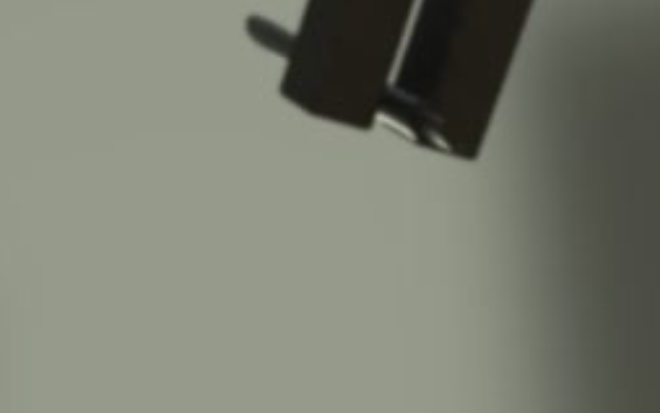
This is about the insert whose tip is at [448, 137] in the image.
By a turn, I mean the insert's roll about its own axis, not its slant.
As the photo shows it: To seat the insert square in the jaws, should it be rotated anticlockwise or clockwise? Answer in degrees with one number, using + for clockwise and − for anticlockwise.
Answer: -30

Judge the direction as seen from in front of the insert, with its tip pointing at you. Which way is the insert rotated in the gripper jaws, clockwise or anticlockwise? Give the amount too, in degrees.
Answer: 30° clockwise

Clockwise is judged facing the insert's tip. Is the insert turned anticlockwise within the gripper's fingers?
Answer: No
